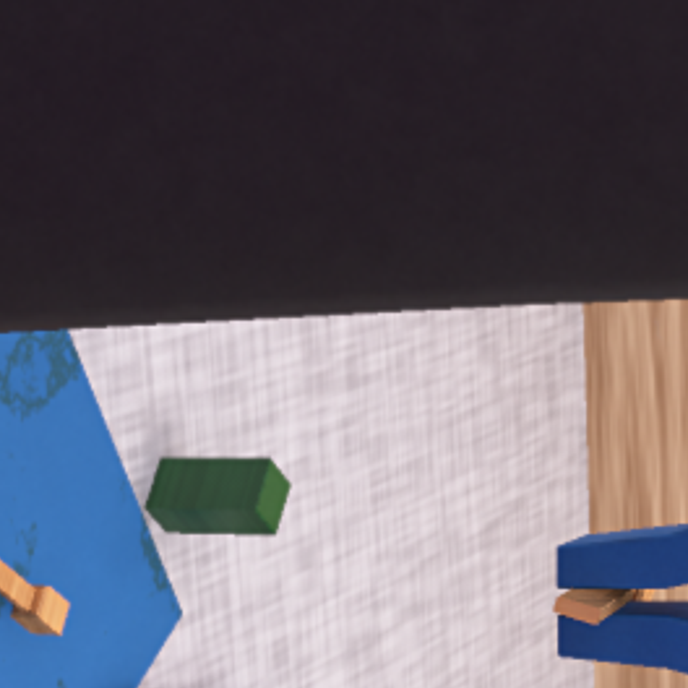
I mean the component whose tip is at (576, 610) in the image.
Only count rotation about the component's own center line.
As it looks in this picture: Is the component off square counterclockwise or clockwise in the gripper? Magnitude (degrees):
Clockwise, 18 degrees
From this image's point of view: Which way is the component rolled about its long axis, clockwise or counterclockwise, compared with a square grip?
Clockwise
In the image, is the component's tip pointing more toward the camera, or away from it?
Toward
